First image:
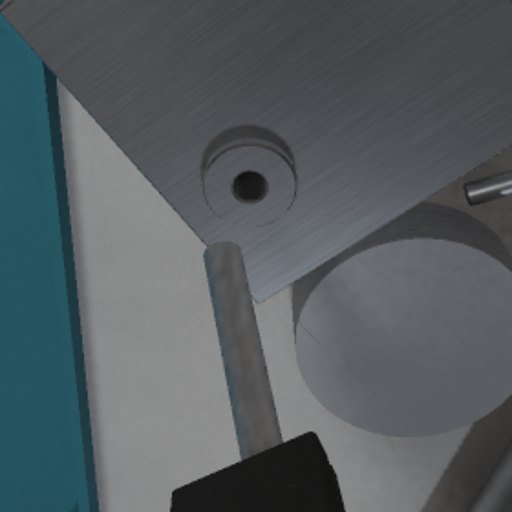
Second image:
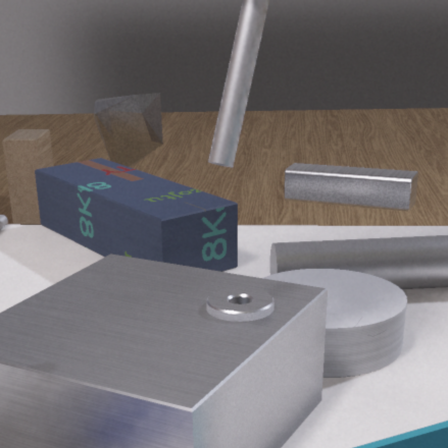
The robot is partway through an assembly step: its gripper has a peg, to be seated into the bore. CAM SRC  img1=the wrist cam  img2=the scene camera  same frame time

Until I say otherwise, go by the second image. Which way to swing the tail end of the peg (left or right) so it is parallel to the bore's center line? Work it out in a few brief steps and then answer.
Tip at [220, 164]
30 mm back along its center line: [250, 26]
If it were straight, that would be at [219, 20]
The difference has a component of 31.5 px right
At about 4.67 px/mm, that's 31.5 / 4.67 = 6.7 mm
Its tail end leans asin(6.7 / 30) = 13° that way, so its tip points left
Answer: Left
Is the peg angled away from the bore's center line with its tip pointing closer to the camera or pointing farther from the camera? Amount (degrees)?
Closer, 18°
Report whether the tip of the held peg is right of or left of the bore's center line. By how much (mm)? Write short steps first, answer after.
Tip at [220, 164], bore at [240, 299]
Gap along the axis ≈ 35.7 mm
Pushed straight in, it lands at [221, 310]
Its miss has a component of 18.3 px left
Scale that way ≈ 4.0 px/mm
Offset = 18.3 / 4.0 = 4.6 mm
Answer: Left, 4.6 mm
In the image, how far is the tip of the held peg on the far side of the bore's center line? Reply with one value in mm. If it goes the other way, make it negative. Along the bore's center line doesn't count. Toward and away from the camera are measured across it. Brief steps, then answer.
The second image: tip at [220, 164], bore at [240, 299]
The first image: tip at [222, 253], bore at [249, 187]
Let g be the gap along the axis, d the offset away from the second image's camera, and s the offset to the right in the second image
s ≈ -4.6 mm
In the second image it looks 30.4 mm out along the axis: 0.93 g + 0.37 d = 30.4
In the first image it looks -4.3 mm across the axis (right is positive): 0.89 d - 0.46 s = -4.3
Solving: g = 35.6 mm, d = -7.2 mm
Answer: -7.2
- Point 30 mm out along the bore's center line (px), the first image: [251, 275]
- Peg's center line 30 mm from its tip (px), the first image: [257, 430]
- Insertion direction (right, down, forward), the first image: [0.04, -0.43, 0.90]
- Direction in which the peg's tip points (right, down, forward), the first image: [-0.13, -0.70, 0.70]
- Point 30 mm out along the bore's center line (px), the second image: [240, 181]
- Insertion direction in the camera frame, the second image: [0.04, 0.88, 0.47]
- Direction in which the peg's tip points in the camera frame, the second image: [-0.21, 0.96, 0.19]
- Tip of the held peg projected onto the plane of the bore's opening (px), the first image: [225, 150]
